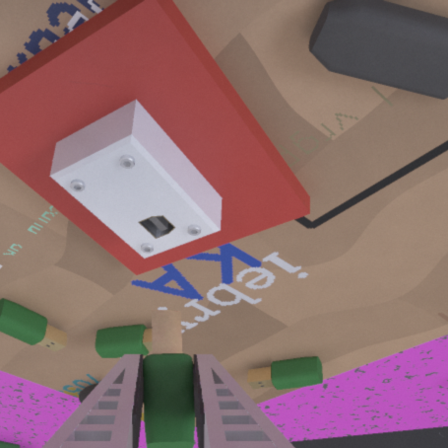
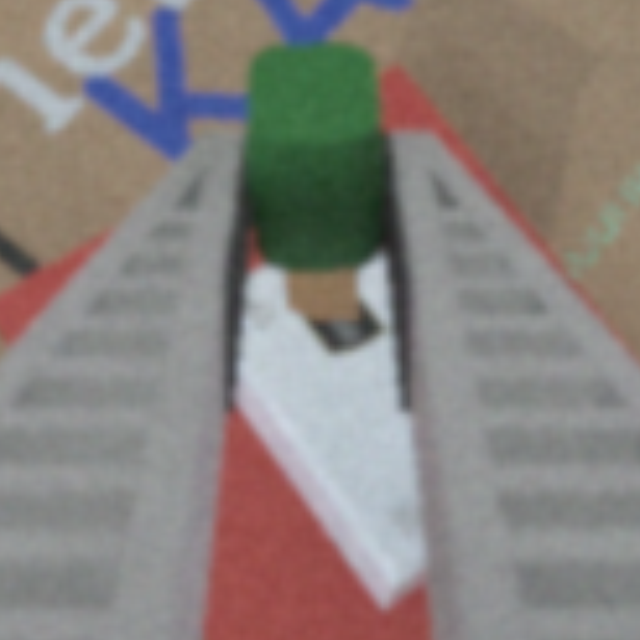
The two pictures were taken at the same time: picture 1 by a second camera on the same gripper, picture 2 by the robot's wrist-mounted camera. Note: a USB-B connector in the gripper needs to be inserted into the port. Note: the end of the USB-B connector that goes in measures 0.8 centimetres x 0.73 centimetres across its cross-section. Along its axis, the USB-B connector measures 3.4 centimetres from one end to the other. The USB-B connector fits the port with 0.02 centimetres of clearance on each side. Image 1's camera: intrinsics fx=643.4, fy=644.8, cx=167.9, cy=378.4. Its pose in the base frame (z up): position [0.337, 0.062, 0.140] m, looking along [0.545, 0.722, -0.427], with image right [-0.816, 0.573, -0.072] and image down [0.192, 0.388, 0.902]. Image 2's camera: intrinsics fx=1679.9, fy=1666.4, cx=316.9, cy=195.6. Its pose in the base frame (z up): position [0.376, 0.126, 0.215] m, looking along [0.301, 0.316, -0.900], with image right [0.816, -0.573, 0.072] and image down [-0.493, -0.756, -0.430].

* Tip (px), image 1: [166, 315]
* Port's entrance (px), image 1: [158, 226]
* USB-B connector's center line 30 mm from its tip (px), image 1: [169, 431]
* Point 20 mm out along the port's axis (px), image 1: [152, 283]
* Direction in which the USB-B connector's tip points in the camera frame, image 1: [-0.03, -0.95, 0.30]
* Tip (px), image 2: [322, 287]
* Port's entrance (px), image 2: [341, 320]
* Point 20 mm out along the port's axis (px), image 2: [356, 257]
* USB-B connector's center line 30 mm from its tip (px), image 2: [313, 115]
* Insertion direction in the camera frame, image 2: [-0.07, 0.43, 0.90]
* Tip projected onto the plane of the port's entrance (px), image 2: [300, 400]
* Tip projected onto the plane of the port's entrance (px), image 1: [175, 202]
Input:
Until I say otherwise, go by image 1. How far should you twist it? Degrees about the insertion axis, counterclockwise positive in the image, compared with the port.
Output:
+35
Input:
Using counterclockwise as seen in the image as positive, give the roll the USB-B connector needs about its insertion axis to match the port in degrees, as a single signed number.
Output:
35
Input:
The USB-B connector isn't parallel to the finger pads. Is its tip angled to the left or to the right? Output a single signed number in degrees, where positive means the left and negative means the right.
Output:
2
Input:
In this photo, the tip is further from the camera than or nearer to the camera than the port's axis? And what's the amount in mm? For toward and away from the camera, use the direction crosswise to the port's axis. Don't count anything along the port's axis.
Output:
Nearer, 11 mm
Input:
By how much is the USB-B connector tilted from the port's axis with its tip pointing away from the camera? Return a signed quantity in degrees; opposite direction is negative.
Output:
-8
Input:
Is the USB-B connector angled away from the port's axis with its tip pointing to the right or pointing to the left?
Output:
Left
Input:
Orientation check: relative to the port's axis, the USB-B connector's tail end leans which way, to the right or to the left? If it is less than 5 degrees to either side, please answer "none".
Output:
Right
